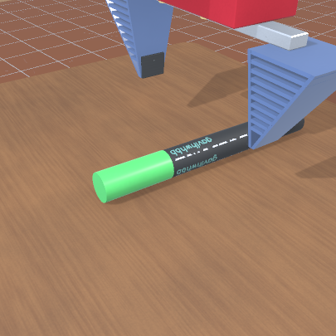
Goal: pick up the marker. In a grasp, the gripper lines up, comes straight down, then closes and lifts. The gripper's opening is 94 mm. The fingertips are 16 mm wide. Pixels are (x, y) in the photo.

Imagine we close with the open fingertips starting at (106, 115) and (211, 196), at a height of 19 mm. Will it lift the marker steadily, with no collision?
No
